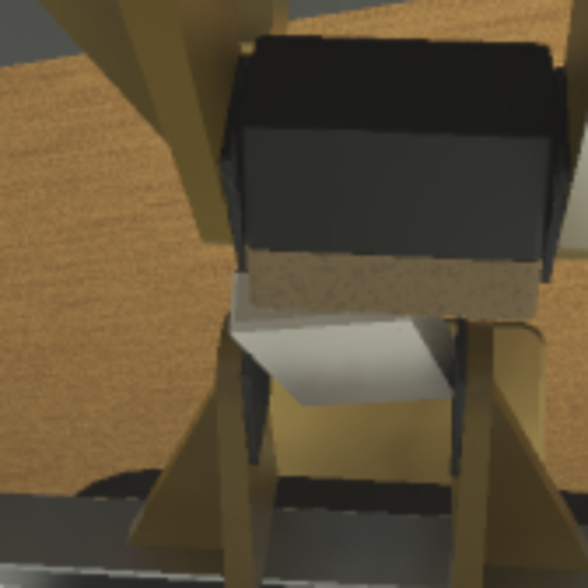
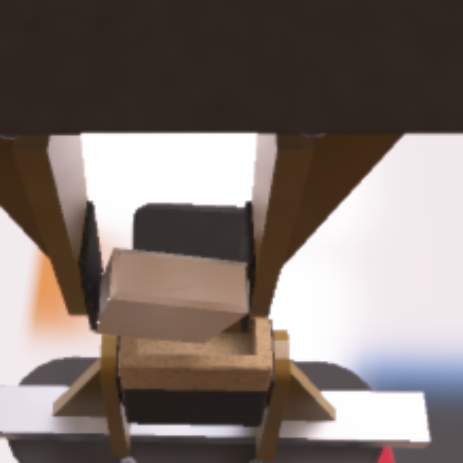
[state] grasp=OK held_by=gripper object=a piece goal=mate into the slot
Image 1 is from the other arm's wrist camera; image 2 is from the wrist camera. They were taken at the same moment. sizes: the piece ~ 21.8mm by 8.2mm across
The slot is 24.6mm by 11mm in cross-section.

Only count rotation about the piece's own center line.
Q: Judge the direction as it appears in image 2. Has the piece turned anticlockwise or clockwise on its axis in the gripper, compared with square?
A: clockwise
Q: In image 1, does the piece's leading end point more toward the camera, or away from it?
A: toward
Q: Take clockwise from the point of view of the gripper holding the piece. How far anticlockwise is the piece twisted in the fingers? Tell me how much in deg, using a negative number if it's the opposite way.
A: -3
